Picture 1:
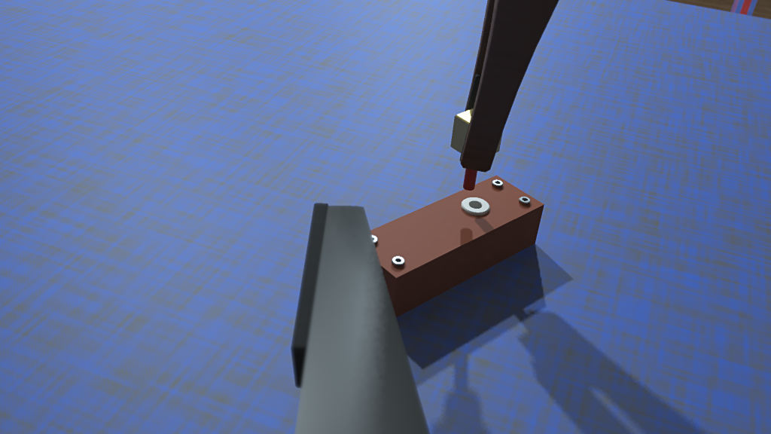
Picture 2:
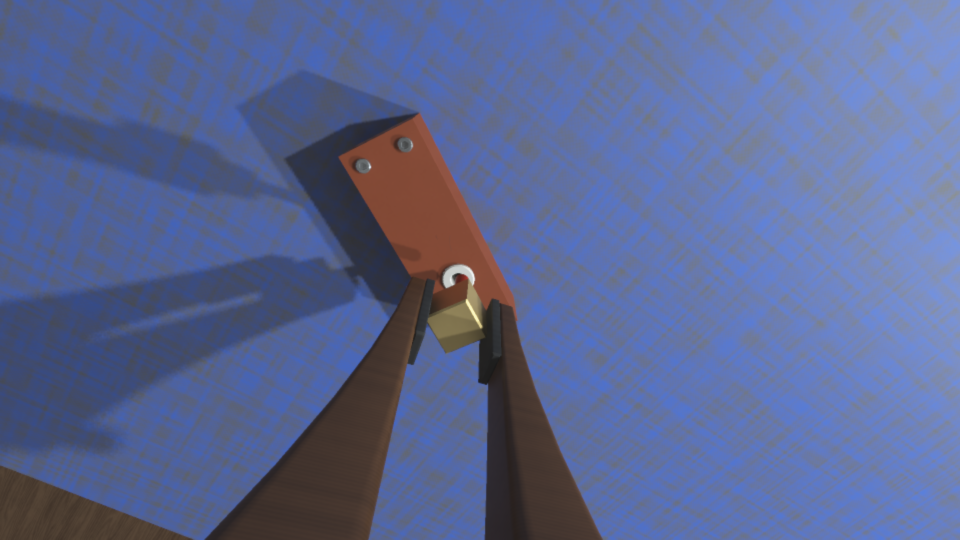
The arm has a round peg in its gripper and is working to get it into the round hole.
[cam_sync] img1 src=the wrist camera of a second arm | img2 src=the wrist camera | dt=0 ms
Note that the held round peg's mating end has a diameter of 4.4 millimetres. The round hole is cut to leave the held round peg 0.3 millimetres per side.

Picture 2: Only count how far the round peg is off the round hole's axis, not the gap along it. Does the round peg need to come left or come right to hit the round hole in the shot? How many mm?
Left, 1.3 mm
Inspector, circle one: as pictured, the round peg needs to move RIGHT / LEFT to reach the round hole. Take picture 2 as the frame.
Left
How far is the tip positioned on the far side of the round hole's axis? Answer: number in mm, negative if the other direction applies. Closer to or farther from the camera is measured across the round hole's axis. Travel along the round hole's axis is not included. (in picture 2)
-3.4
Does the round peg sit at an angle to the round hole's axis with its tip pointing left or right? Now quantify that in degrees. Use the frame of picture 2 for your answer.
right, 2°
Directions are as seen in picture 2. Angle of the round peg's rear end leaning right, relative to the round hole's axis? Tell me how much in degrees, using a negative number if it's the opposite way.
-2
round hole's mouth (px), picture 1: (475, 204)
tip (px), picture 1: (468, 187)
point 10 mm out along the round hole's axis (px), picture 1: (479, 182)
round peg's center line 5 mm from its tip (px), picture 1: (470, 176)
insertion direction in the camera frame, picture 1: [-0.07, 0.81, 0.58]
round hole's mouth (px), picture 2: (458, 280)
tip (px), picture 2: (462, 280)
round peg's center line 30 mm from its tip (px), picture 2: (456, 327)
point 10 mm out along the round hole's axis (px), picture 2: (457, 293)
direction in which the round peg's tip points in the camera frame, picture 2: [0.00, -0.40, 0.92]
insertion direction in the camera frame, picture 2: [-0.03, -0.41, 0.91]
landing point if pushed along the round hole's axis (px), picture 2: (462, 271)
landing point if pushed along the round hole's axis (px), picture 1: (466, 203)
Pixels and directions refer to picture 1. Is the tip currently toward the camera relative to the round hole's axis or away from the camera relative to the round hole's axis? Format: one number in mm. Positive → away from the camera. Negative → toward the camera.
0.1
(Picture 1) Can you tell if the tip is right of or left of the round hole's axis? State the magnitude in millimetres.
left, 3.6 mm
